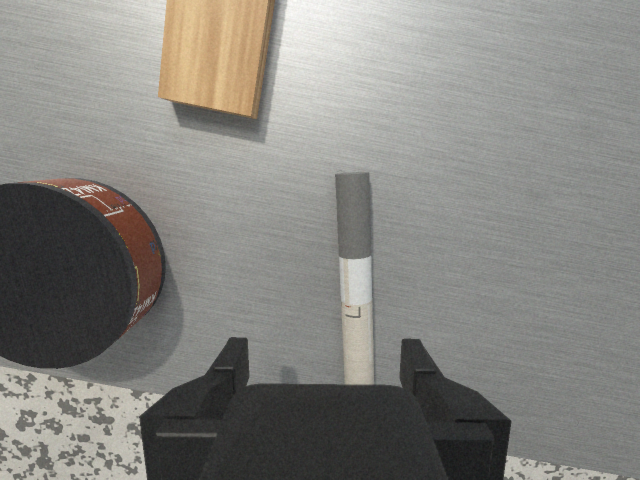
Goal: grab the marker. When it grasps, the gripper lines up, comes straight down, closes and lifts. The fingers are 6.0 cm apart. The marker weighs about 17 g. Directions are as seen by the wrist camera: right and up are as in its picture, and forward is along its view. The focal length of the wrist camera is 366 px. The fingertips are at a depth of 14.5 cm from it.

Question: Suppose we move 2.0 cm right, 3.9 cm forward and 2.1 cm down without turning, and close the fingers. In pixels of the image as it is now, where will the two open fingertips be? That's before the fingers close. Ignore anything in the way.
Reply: [302, 375] and [422, 376]

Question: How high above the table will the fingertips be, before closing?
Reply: 2.0 cm

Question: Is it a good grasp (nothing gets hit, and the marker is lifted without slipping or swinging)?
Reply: No.

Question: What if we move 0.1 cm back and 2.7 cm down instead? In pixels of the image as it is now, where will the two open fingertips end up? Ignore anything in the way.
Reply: [248, 425] and [400, 427]

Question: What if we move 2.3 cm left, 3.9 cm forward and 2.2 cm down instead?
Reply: [217, 376] and [336, 377]
